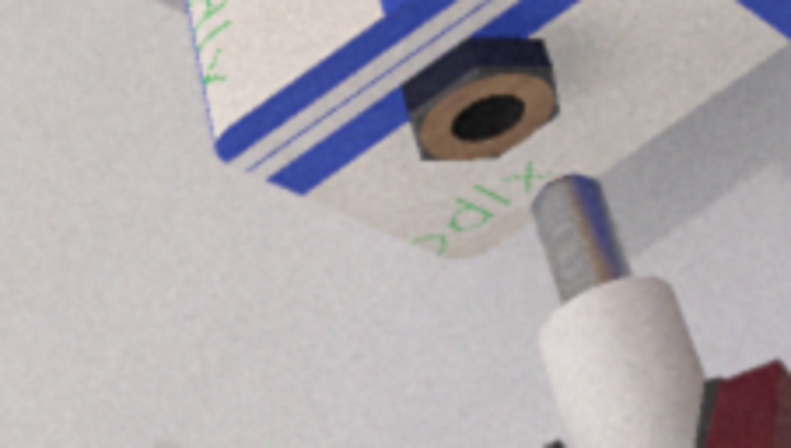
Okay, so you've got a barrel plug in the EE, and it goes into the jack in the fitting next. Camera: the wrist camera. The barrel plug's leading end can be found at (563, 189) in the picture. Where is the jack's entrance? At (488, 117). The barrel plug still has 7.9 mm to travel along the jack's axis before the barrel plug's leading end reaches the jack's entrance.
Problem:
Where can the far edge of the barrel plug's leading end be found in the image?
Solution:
(567, 202)
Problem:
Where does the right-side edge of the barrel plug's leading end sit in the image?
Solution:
(587, 180)
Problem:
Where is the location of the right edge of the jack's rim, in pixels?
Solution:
(524, 104)
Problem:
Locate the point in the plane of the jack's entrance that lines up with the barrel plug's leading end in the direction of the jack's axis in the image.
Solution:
(534, 105)
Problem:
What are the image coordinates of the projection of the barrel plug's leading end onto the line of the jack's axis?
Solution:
(515, 204)
